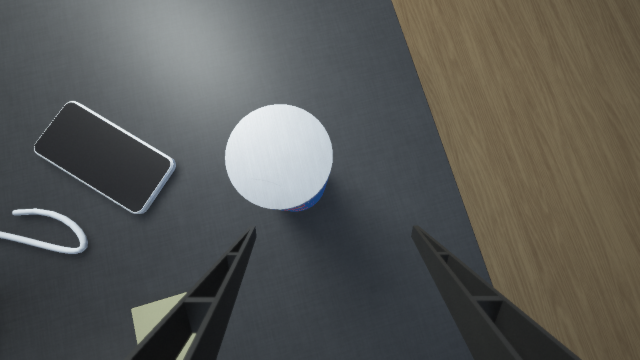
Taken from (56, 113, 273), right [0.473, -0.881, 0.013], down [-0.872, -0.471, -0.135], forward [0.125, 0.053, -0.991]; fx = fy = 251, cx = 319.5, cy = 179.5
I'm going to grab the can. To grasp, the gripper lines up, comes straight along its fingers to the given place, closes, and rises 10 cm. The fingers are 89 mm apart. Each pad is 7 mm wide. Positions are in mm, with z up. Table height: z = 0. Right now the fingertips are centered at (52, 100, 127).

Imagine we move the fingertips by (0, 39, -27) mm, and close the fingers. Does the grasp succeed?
No
